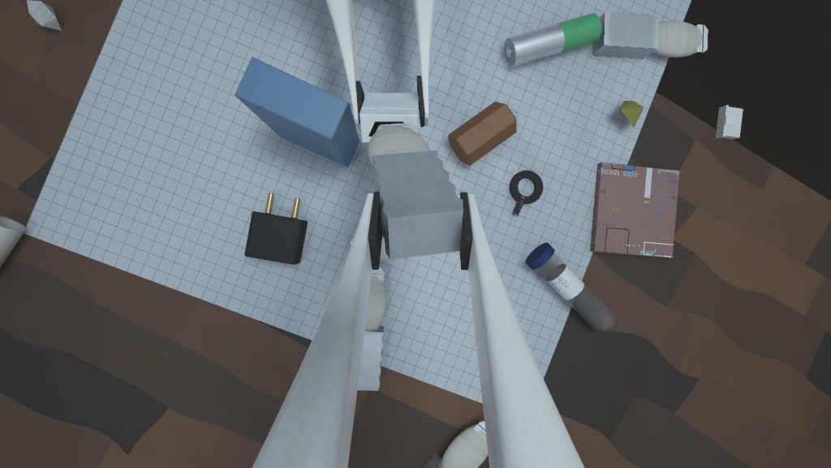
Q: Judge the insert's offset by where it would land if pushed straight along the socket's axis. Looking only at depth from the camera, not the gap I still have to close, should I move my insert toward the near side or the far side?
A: Toward the far side.
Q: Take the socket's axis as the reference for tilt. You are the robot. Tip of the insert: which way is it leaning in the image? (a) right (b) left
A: b
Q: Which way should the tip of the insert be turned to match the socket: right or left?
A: Right
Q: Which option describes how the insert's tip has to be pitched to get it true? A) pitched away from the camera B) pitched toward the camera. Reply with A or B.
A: B
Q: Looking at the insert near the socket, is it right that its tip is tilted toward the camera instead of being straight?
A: No
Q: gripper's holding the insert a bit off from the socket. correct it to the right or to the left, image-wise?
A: to the left
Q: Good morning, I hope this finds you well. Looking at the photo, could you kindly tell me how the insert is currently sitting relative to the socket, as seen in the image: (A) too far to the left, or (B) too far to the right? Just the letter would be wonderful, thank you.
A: B
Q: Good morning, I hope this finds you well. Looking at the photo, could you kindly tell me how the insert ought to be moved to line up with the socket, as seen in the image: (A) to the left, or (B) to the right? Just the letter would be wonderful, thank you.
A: A
